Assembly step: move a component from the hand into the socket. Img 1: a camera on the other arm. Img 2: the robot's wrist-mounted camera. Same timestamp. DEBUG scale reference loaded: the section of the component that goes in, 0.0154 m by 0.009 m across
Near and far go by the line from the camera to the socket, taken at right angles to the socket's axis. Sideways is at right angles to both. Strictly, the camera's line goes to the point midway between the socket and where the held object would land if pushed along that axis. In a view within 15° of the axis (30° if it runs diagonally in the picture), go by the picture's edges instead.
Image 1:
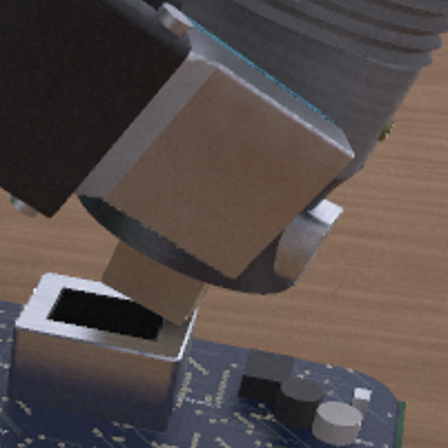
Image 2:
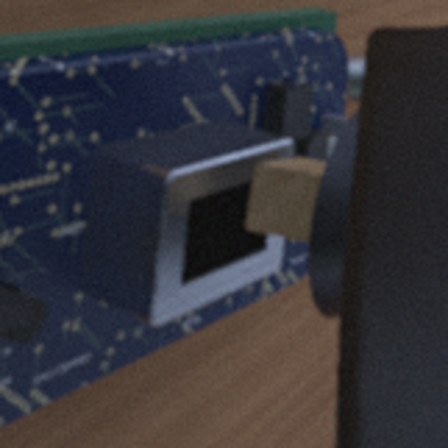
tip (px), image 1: [148, 295]
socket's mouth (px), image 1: [108, 313]
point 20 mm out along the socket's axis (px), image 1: [125, 204]
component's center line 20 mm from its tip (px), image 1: [201, 193]
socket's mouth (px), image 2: [230, 226]
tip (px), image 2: [271, 190]
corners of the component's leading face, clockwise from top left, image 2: [255, 164], [293, 158], [285, 215], [245, 227]
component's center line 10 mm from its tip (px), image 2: [335, 203]
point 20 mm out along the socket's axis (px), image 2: [345, 270]
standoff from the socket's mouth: 2.3 mm
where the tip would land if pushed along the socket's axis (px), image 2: [258, 186]
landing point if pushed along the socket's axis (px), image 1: [146, 307]
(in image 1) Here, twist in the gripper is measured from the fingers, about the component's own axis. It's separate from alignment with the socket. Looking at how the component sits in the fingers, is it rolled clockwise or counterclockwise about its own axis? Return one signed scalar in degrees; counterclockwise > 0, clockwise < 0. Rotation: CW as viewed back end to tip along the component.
-26
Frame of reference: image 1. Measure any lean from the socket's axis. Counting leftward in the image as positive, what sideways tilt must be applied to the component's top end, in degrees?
15°
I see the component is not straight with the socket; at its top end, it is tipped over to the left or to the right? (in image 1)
It is tipped to the right.
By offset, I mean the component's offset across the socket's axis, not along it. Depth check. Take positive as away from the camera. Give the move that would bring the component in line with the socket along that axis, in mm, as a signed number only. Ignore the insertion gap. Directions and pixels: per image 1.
-3.9
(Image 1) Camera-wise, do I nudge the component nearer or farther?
nearer
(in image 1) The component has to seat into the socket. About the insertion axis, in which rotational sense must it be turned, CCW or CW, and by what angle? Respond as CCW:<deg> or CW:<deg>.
CCW:11
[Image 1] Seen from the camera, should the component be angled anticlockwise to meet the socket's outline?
Yes
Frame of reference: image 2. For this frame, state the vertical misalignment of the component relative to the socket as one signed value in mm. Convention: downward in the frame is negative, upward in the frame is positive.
+6.5 mm
